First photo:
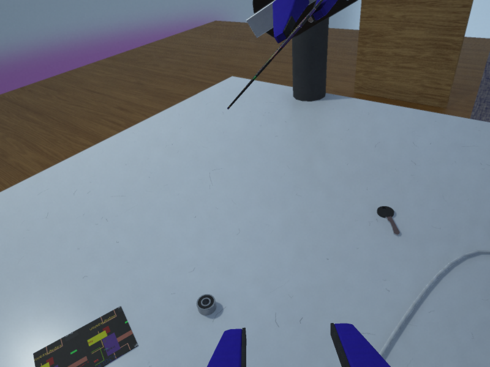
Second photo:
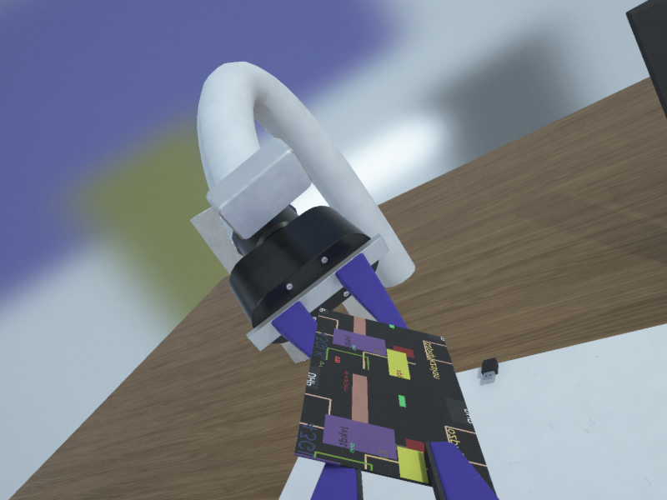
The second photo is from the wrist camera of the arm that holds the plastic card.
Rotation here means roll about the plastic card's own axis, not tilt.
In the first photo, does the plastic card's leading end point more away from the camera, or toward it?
toward

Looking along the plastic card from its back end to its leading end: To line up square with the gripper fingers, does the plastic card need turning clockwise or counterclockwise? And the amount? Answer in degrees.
17° counterclockwise

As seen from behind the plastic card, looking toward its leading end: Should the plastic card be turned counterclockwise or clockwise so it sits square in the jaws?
counterclockwise

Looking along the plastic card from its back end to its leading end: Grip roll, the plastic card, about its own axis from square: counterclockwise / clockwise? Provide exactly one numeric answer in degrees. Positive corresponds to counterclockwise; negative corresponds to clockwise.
-17
